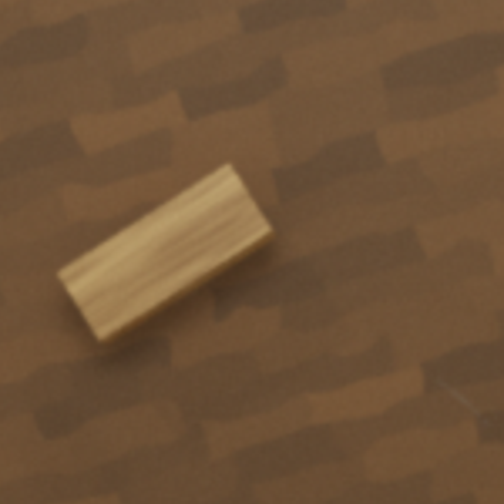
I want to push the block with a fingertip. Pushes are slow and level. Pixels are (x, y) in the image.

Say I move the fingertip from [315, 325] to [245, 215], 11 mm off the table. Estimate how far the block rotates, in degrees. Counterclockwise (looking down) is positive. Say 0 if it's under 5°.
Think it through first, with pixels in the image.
In the image, it goes mostly up.
The center of mass is at [168, 254].
The push's line passes right of the center of mass.
Pushing up, right of the center of mass, turns it counterclockwise.
Answer: 22
